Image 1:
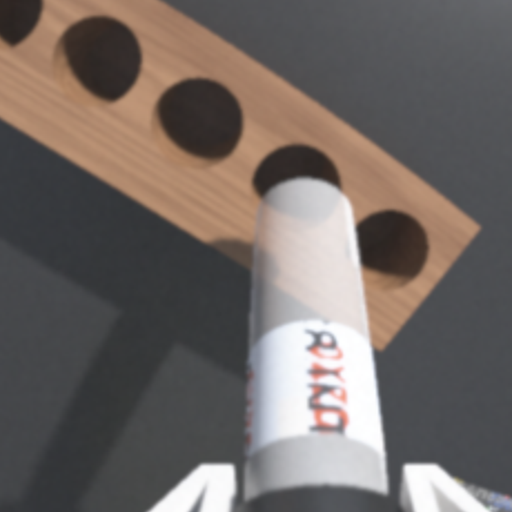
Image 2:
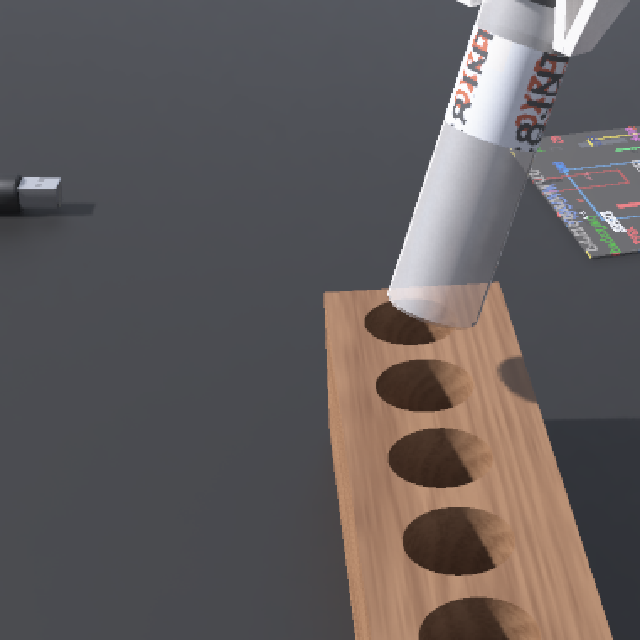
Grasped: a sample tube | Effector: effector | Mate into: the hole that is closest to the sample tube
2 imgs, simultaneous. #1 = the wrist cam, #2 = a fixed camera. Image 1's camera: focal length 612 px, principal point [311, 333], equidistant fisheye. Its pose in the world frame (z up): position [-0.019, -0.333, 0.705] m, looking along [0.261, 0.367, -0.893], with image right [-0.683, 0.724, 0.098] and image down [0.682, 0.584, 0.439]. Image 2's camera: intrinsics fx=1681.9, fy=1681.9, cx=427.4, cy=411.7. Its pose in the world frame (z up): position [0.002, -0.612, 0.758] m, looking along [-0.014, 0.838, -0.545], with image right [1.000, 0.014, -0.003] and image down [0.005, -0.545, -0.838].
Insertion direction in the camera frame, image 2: [0.00, 0.84, 0.55]
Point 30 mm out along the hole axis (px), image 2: [424, 261]
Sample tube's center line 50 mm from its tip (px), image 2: [507, 85]

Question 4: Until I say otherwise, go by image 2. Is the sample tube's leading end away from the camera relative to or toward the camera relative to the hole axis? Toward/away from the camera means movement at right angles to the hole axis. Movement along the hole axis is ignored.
Away

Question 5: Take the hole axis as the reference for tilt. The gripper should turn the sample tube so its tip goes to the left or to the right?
So the tip goes to the right.

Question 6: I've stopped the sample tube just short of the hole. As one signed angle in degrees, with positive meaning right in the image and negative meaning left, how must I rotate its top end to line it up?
-18°
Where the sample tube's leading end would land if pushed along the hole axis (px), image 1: [297, 197]
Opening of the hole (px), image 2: [424, 385]
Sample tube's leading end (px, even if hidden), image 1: [303, 216]
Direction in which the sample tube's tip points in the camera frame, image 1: [-0.04, -0.74, 0.67]
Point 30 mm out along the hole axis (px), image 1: [308, 222]
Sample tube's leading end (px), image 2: [431, 311]
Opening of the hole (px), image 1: [296, 188]
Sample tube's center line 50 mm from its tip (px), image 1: [312, 415]
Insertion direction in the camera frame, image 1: [-0.10, -0.44, 0.89]

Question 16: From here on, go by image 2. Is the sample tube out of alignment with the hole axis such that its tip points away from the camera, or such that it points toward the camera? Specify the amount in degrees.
Toward, 13 degrees

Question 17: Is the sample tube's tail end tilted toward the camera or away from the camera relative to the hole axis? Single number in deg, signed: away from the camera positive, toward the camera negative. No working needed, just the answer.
+13
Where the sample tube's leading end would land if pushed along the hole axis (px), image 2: [431, 380]
